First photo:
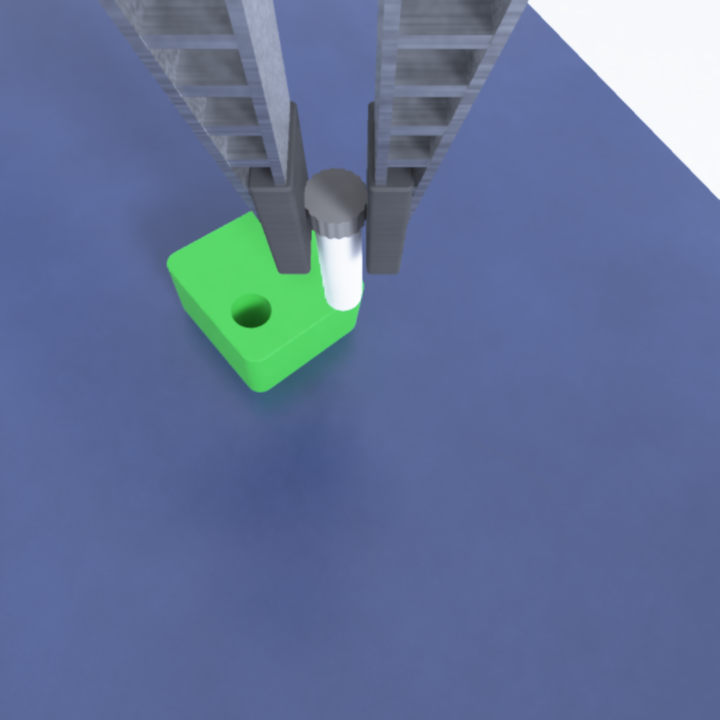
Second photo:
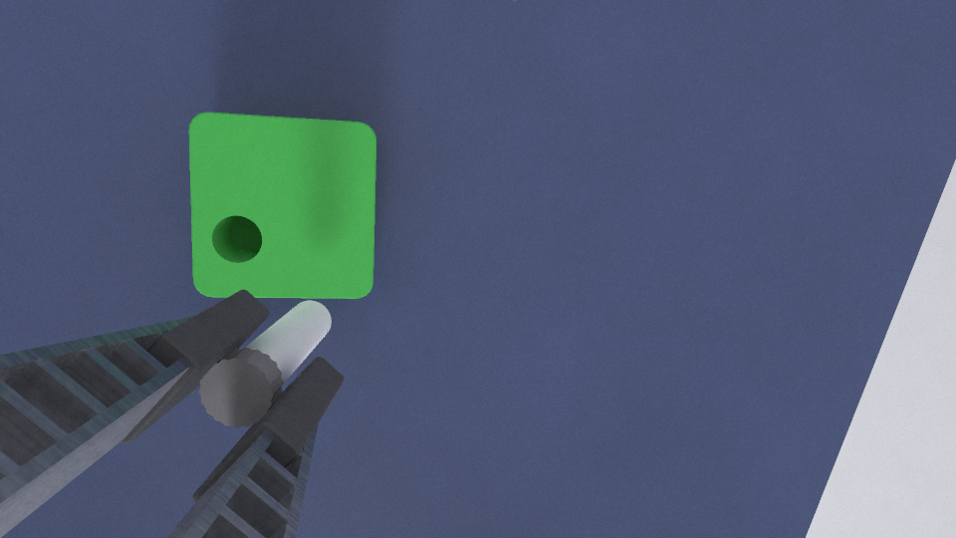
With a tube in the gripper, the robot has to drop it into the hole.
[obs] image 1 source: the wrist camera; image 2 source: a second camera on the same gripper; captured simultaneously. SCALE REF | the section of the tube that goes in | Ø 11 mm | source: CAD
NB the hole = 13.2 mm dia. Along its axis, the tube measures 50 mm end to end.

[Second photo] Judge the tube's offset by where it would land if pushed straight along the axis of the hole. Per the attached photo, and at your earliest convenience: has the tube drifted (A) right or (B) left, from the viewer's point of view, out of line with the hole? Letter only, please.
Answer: A

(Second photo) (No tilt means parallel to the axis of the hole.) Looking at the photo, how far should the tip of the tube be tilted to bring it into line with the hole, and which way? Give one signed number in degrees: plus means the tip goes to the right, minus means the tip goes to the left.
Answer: -11.0°

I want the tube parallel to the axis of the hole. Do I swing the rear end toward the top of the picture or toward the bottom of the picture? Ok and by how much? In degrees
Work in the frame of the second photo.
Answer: Up, 1.1°

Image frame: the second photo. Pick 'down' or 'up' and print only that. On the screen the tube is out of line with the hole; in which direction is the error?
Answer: down

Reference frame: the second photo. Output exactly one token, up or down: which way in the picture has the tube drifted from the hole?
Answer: down
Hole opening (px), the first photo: (251, 310)
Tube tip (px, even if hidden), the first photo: (343, 295)
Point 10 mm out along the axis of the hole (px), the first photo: (248, 293)
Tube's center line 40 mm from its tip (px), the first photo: (337, 221)
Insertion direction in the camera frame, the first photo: [-0.12, 0.42, 0.90]
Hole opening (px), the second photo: (237, 239)
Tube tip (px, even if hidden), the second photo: (311, 319)
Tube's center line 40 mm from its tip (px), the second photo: (255, 374)
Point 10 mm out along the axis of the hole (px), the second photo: (229, 244)
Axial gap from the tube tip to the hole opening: 13.3 mm
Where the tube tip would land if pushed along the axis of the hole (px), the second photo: (316, 307)
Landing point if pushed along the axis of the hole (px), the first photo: (339, 316)

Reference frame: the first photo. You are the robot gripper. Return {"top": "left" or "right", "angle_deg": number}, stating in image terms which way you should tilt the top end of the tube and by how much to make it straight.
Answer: {"top": "right", "angle_deg": 7.4}
